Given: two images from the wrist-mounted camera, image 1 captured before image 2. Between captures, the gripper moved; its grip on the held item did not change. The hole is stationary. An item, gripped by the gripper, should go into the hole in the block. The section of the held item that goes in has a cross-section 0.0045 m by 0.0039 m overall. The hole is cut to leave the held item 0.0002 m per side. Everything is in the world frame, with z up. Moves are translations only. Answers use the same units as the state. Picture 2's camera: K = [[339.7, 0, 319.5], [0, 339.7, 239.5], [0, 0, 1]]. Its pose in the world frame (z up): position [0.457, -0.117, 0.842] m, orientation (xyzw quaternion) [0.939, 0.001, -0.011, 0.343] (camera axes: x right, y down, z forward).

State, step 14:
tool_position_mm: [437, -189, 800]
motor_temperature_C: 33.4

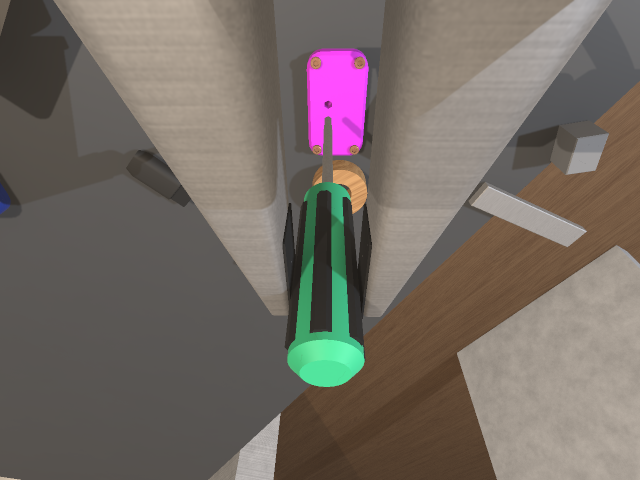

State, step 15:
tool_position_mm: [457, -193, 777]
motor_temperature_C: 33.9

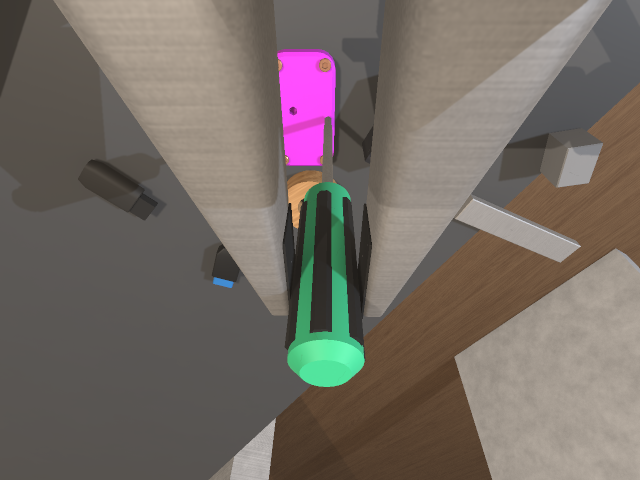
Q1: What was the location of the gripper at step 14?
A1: [437, -189, 800]
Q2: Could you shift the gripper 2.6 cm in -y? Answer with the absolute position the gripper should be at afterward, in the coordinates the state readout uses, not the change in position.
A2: [457, -219, 777]
